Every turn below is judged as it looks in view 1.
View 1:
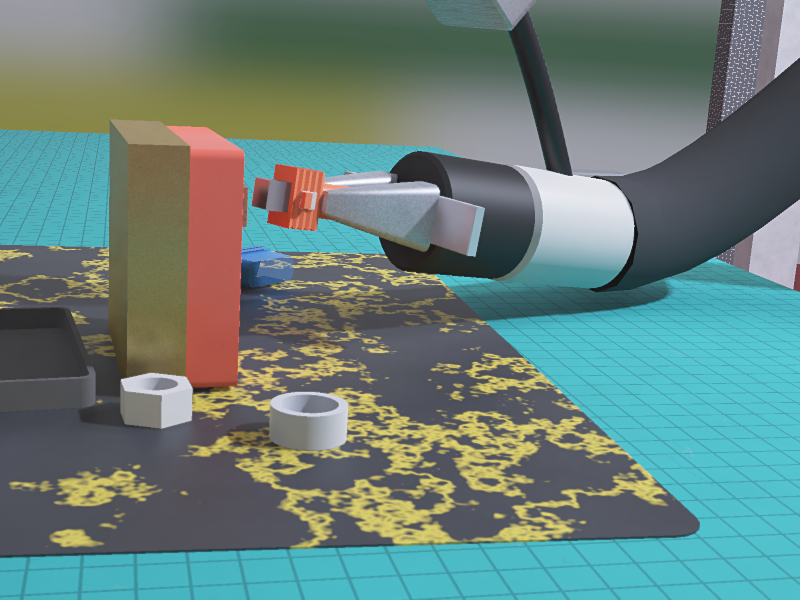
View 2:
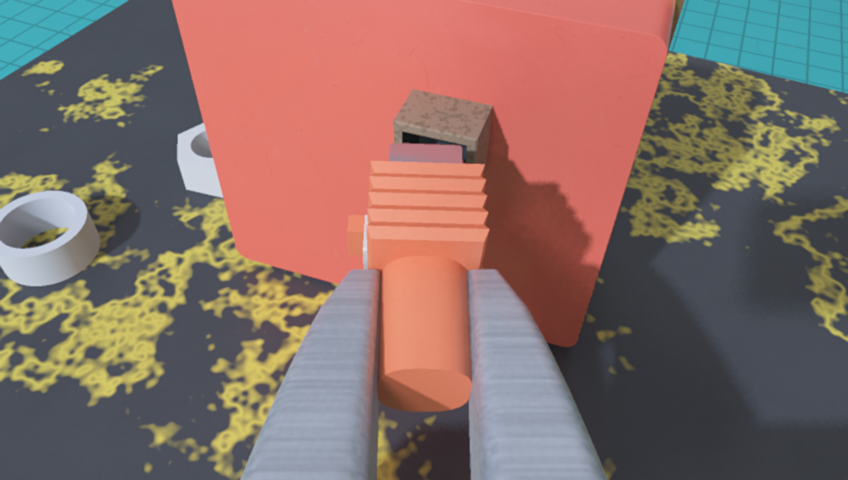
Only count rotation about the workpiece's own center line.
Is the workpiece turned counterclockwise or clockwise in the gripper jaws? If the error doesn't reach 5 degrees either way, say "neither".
neither
